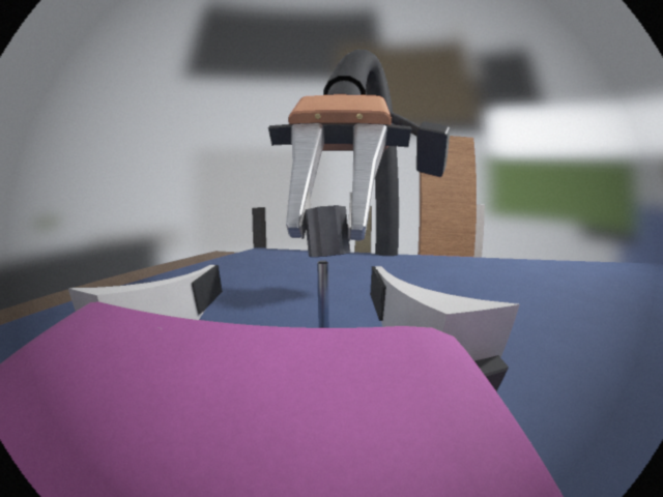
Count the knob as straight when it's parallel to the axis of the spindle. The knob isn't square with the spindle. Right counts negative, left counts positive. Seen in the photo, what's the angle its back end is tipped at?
5°

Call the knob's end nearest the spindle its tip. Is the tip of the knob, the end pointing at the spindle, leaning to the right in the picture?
Yes

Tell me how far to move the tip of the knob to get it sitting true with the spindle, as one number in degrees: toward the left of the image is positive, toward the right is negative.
5°

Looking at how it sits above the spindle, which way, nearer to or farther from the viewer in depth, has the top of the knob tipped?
Away from the viewer

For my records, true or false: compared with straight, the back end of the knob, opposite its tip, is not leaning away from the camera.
False

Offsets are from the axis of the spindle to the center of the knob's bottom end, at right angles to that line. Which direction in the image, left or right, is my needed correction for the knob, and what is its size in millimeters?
Left, 3 mm
